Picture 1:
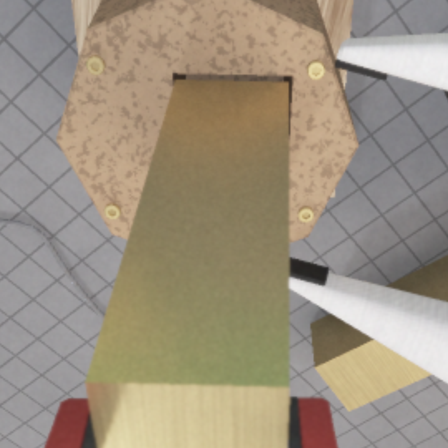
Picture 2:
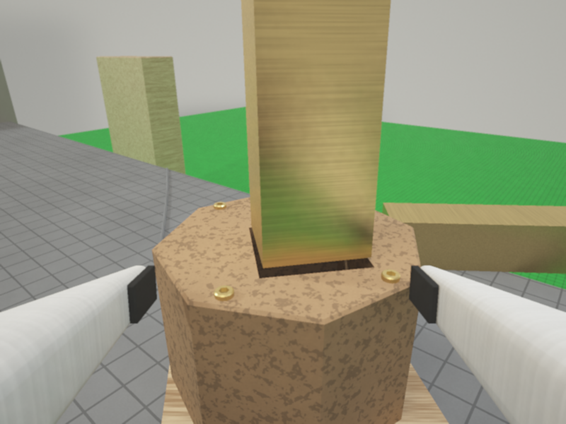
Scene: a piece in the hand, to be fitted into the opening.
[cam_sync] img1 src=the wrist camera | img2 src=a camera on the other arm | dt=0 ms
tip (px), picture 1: [232, 134]
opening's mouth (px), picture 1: [232, 132]
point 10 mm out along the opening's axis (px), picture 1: [232, 145]
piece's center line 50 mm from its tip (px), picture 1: [222, 213]
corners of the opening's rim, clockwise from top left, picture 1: [172, 73], [292, 75], [287, 185], [178, 183]
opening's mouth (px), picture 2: [305, 245]
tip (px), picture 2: [305, 239]
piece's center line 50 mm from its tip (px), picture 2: [306, 89]
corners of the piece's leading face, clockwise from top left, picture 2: [251, 225], [337, 218], [371, 257], [263, 268]
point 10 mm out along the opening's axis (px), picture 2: [305, 219]
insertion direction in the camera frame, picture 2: [0.01, 0.92, 0.39]
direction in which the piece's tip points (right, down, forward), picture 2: [0.01, 0.94, 0.35]
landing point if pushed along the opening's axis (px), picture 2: [305, 245]
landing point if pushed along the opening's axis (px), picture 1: [233, 131]

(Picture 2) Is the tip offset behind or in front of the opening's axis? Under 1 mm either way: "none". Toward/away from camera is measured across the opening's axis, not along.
none

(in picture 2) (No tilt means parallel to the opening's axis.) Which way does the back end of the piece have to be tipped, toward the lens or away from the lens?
Toward the lens
